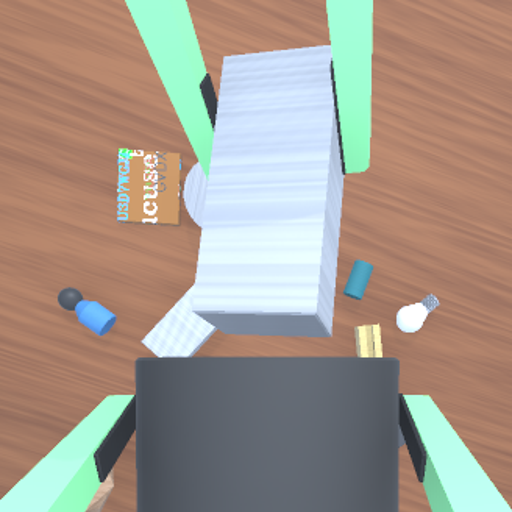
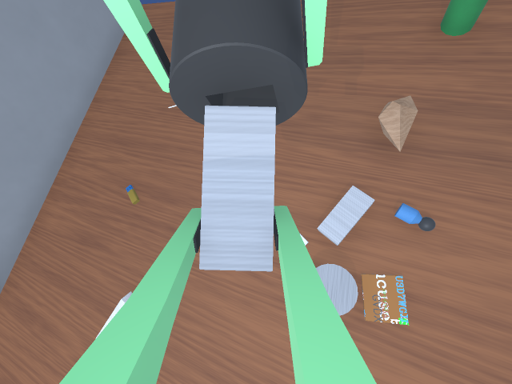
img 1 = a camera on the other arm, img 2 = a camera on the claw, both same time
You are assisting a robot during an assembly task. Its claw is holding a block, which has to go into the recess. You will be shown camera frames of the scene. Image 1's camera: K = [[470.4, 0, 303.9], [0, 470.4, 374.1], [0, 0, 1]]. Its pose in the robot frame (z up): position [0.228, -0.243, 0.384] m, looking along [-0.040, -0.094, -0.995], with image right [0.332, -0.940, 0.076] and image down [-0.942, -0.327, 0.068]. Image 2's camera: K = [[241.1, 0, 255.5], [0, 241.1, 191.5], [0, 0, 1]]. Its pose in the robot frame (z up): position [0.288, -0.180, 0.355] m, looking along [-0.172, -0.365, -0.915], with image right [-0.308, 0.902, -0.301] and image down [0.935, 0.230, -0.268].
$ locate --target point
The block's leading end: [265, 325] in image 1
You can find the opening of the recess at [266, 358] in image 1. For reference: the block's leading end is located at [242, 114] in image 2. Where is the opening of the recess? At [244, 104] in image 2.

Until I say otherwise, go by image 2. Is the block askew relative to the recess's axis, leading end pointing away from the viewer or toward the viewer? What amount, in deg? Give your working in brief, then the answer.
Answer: If it were straight, the block would be seen about 58° from end-on
It's seen about 69° from end-on
Its rear end leans 69 - 58 = 11° away from the viewer, so its leading end points toward the viewer
Answer: 11 degrees toward
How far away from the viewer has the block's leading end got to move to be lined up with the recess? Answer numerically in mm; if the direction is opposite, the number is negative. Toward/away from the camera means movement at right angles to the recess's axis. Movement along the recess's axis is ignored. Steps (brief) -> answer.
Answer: Image 2: leading end at [242, 114], recess at [244, 104]
Image 1: leading end at [265, 325], recess at [266, 358]
Let g be the gap along the axis, d the offset away from image 2's camera, and s the offset to the right in image 2
s ≈ -1.5 mm
In image 2 it looks 4.7 mm out along the axis: 0.83 g + 0.56 d = 4.7
In image 1 it looks 8.9 mm out along the axis: 1.0 g - 0.01 d = 8.9
Solving: g = 8.9 mm, d = -4.7 mm
Answer: +4.7
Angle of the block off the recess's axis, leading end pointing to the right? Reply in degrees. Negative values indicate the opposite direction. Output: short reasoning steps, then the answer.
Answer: Leading end at [242, 114]
50 mm back along its center line: [239, 213]
If it were straight, that would be at [242, 211]
The difference has a component of 3.5 px to the left
At about 2.09 px/mm, that's 3.5 / 2.09 = 1.7 mm
Its rear end leans asin(1.7 / 50) = 2° that way, so its leading end points to the right
Answer: +2
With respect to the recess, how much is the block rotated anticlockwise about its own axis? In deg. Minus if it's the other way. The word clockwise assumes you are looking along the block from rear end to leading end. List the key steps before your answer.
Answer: Across its leading end, its midline runs from [210, 114] to [273, 115]
Matched to the recess, that would run from [212, 116] to [272, 112]
So it's rolled about 13° clockwise
Answer: -13
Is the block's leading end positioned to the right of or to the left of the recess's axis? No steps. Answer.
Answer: Left
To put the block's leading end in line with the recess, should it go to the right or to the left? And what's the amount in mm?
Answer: 1.5 mm right
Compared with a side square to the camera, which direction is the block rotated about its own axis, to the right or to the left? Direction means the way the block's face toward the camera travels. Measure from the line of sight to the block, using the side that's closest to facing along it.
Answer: Left
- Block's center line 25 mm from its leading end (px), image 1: [274, 239]
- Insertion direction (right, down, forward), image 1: [0.00, 1.00, 0.03]
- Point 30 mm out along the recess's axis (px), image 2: [245, 157]
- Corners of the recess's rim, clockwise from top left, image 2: [205, 96], [272, 84], [279, 112], [222, 121]
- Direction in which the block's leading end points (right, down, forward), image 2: [0.02, -1.00, 0.05]
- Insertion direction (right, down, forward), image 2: [-0.02, -0.97, 0.24]
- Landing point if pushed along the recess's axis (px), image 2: [241, 99]
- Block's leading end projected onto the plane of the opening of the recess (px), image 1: [265, 358]
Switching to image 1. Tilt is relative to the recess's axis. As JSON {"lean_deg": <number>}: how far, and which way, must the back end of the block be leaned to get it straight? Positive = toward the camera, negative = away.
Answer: {"lean_deg": 10}
